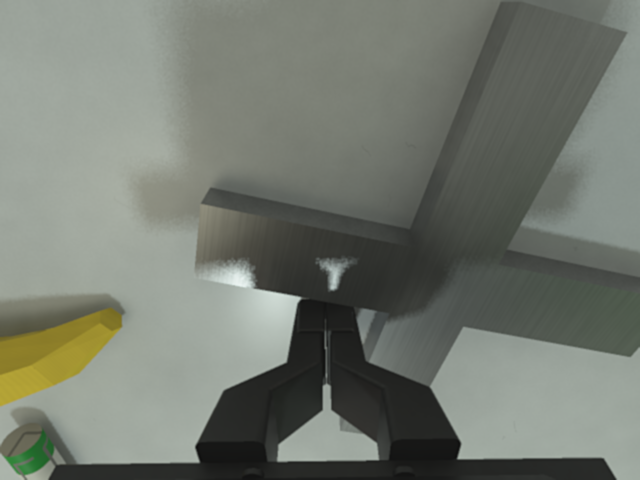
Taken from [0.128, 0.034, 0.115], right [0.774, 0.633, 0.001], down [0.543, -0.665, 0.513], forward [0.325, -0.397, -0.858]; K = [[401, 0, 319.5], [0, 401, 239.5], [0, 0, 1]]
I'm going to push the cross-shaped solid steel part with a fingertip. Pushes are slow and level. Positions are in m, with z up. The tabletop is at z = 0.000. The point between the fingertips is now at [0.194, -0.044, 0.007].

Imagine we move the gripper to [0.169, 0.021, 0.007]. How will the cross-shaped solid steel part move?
It slides, and turns clockwise by about 40° (seen from above).

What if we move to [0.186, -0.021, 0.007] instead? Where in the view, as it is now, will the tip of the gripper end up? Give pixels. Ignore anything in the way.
[349, 274]
